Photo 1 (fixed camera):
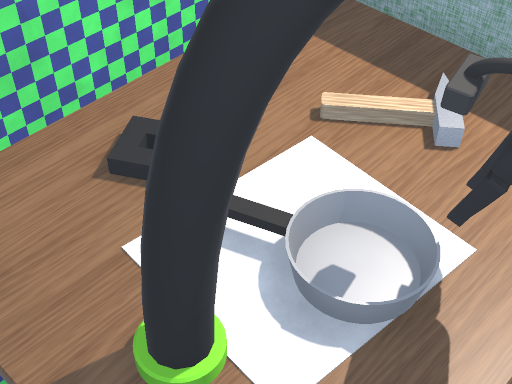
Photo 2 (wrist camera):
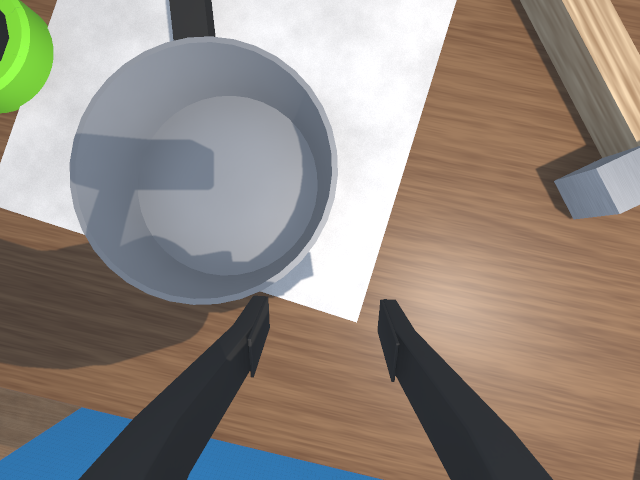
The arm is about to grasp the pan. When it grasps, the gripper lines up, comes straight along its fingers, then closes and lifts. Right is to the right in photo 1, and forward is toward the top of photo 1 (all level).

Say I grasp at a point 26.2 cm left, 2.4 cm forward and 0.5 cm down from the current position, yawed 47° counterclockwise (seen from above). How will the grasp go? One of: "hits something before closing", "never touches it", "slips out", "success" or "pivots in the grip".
never touches it
